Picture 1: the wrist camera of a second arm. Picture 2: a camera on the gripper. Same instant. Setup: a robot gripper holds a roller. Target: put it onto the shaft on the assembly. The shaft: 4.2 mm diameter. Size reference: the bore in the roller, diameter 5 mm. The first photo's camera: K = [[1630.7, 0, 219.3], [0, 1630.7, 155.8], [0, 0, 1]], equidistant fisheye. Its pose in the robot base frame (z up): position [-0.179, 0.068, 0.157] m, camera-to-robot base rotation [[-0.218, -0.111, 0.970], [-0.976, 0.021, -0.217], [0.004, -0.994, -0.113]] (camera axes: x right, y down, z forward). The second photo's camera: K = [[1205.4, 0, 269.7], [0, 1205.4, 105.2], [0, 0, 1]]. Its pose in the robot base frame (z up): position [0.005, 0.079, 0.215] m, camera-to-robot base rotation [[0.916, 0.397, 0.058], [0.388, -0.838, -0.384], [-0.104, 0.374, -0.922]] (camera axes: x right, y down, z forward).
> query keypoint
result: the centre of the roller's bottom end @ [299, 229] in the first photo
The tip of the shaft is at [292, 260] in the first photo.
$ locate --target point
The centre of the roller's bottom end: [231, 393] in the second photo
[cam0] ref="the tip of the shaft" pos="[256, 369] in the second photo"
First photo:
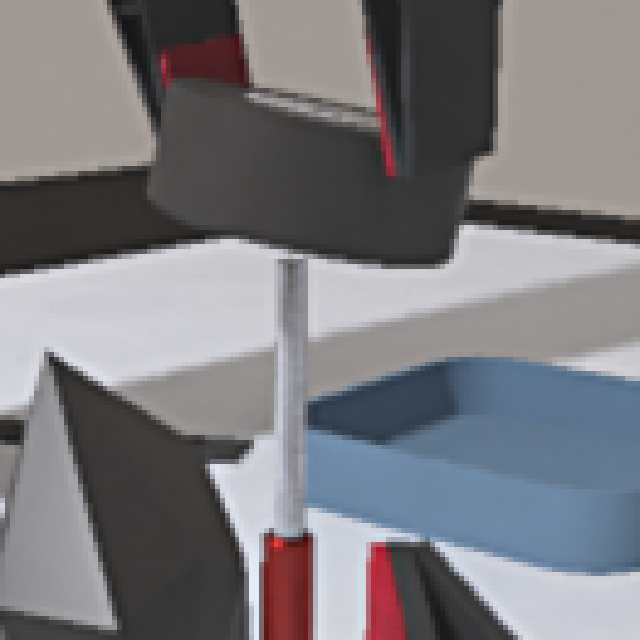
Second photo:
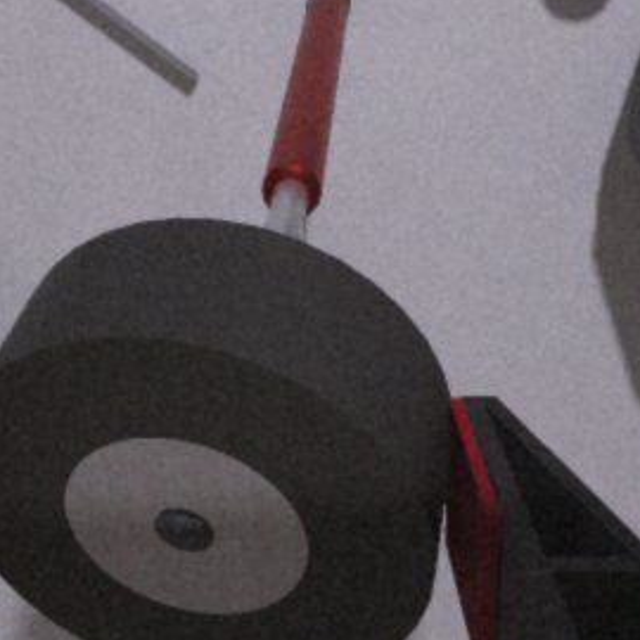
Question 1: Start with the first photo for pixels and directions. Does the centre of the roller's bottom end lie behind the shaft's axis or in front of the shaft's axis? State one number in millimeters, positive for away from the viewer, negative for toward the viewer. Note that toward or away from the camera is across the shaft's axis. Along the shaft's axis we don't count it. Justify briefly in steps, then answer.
The first photo: leading end at [299, 229], shaft at [292, 260]
The second photo: leading end at [231, 393], shaft at [256, 369]
Let g be the gap along the axis, d the offset away from the first photo's camera, and s the offset to the right in the first photo
s ≈ 0.9 mm
In the first photo it looks 4.0 mm out along the axis: 0.98 g + 0.18 d = 4.0
In the second photo it looks -1.7 mm across the axis (right is positive): 0.88 d - 0.48 s = -1.7
Solving: g = 4.3 mm, d = -1.4 mm
=> -1.4

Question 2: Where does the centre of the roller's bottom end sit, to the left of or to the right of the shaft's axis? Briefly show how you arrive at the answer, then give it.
Leading end at [299, 229], shaft at [292, 260]
Gap along the axis ≈ 4.3 mm
Pushed straight on, it lands at [298, 262]
Its miss has a component of 6.9 px to the right
Scale that way ≈ 7.8 px/mm
Offset = 6.9 / 7.8 = 0.9 mm
=> Right

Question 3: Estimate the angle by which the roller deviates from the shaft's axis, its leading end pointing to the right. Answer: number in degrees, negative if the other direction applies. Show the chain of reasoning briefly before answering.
Leading end at [299, 229]
10 mm back along its center line: [315, 152]
If it were straight, that would be at [300, 151]
The difference has a component of 15.4 px to the right
At about 7.9 px/mm, that's 15.4 / 7.9 = 1.9 mm
Its rear end leans asin(1.9 / 10) = 11° that way, so its leading end points to the left
=> -11

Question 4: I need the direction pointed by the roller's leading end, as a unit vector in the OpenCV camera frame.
[-0.20, 0.97, 0.12]

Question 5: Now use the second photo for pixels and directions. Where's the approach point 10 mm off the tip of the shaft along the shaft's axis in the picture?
[242, 436]

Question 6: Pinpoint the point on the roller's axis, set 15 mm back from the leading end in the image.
[185, 525]

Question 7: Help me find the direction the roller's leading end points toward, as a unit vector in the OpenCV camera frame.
[0.22, -0.51, 0.83]

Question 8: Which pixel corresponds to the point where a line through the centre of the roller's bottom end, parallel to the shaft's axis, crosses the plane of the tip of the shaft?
[237, 366]

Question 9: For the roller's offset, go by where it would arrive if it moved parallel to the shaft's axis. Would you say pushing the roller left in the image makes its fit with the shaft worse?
Yes
